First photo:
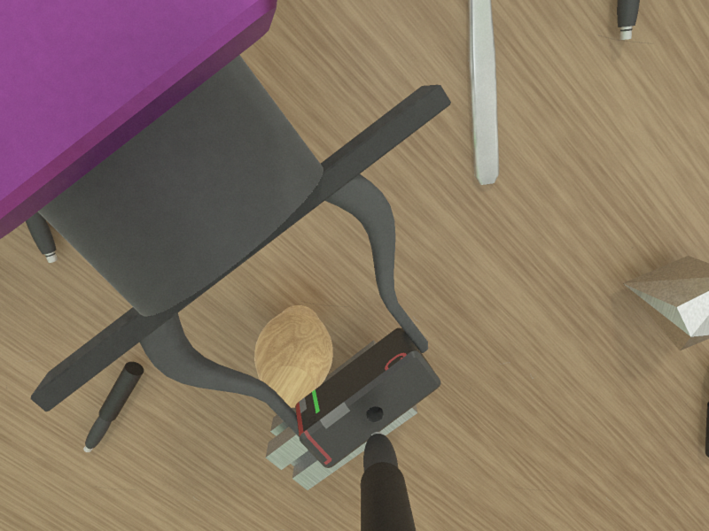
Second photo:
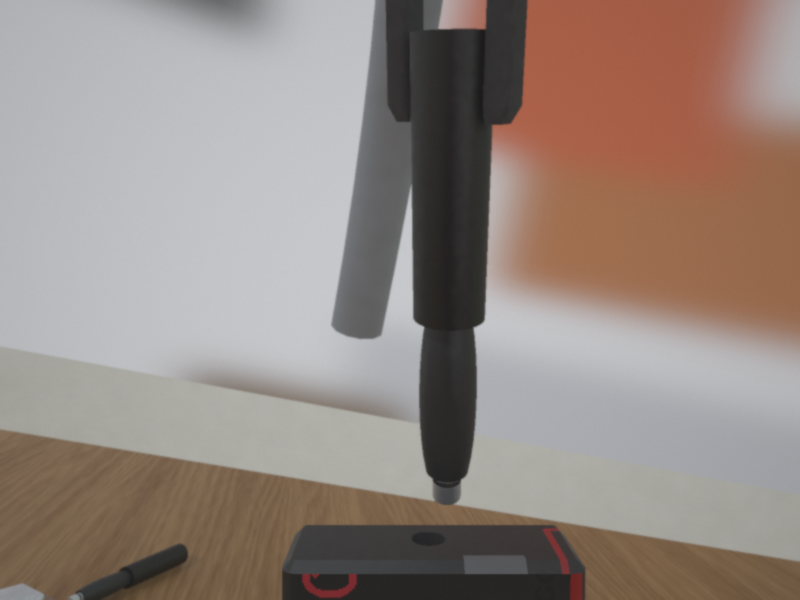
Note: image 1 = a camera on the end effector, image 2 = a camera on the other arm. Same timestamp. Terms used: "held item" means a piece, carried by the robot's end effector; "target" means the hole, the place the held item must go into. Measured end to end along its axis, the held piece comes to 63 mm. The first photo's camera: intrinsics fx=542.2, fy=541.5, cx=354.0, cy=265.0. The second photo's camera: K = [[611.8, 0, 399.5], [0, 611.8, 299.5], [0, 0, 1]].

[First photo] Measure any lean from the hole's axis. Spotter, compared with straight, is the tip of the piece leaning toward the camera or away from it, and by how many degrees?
Away from the camera, 17°
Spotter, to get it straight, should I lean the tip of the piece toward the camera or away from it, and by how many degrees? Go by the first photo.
Toward the camera, 17°
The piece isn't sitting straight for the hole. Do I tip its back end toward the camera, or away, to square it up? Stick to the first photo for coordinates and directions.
Away
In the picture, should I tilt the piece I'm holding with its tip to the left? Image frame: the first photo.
Yes
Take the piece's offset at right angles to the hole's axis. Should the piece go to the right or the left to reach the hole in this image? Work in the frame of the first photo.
The right
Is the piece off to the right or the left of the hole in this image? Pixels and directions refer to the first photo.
The left
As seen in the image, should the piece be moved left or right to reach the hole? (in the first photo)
Right
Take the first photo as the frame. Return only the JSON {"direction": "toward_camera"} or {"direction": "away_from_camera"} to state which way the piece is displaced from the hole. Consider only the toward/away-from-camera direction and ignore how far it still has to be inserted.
{"direction": "away_from_camera"}
